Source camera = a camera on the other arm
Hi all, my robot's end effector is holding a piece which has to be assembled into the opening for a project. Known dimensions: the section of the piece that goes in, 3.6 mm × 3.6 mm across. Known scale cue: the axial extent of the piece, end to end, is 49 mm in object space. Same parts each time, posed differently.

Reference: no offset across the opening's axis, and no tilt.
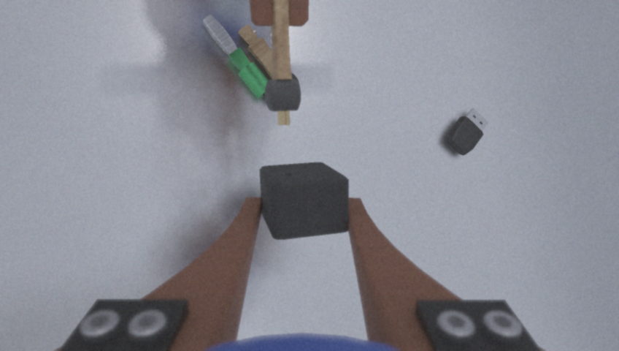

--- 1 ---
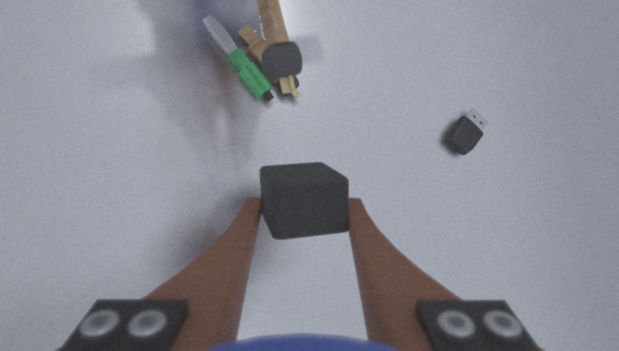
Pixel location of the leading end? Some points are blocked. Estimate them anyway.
[288, 92]
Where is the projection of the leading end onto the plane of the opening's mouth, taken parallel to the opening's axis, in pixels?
[291, 175]
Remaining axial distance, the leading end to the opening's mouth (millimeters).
26.7 mm

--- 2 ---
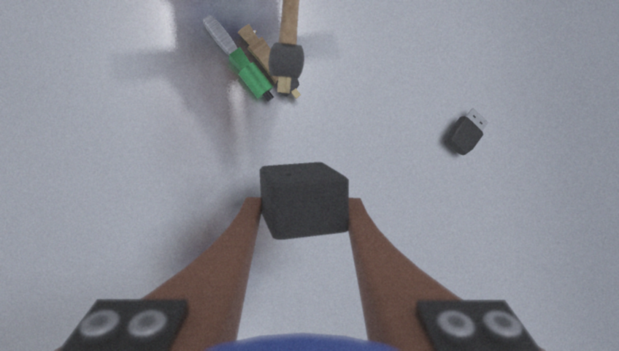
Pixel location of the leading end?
[283, 92]
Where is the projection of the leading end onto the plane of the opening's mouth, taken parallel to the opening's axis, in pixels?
[286, 175]
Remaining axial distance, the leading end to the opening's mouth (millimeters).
26.8 mm

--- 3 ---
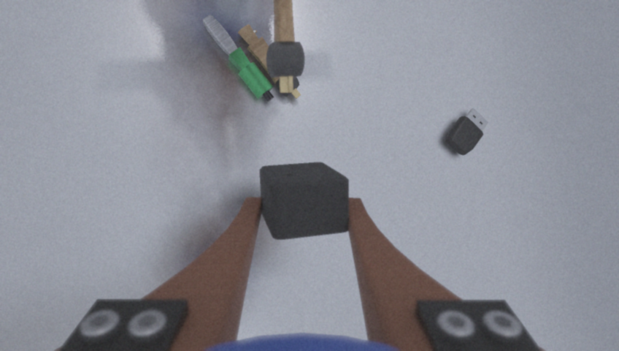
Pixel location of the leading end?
[286, 92]
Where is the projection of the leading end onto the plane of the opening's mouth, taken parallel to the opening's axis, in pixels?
[289, 177]
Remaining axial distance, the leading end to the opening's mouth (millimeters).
26.8 mm

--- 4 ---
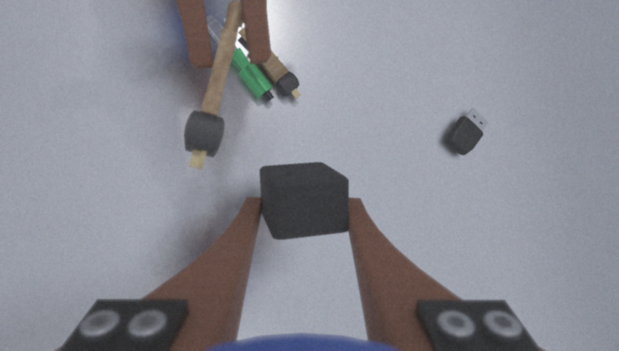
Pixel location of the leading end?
[195, 167]
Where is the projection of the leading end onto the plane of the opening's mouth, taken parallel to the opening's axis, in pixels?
[197, 195]
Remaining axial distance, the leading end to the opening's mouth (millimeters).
7.7 mm

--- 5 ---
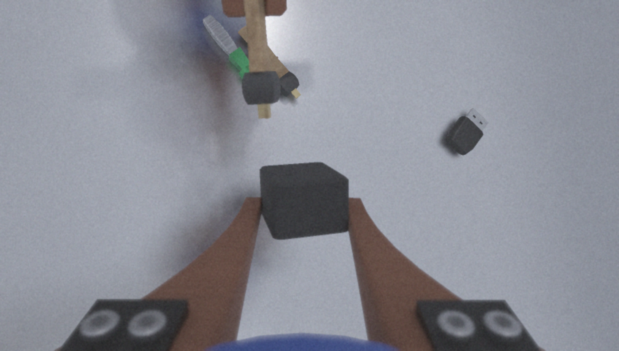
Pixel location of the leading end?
[264, 118]
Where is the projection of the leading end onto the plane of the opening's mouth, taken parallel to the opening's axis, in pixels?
[267, 176]
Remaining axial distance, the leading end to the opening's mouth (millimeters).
18.9 mm

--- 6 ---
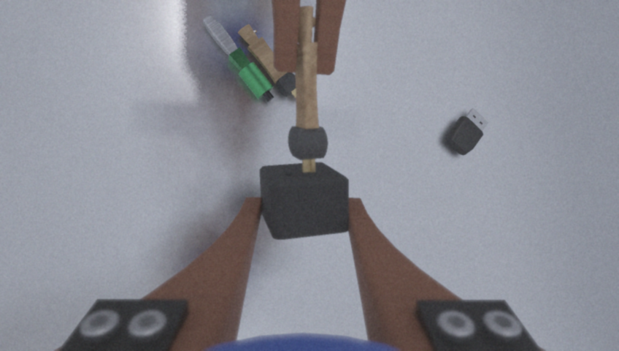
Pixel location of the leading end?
[308, 171]
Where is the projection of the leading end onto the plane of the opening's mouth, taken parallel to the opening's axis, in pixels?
[308, 176]
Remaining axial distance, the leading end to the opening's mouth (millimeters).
1.7 mm

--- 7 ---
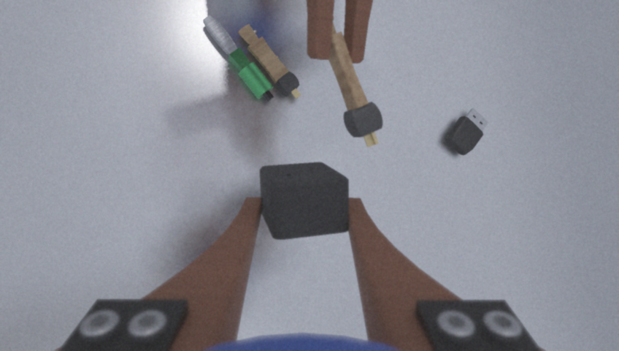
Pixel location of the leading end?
[372, 145]
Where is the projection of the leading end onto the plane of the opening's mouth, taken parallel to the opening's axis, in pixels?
[372, 167]
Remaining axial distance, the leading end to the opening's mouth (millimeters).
7.7 mm
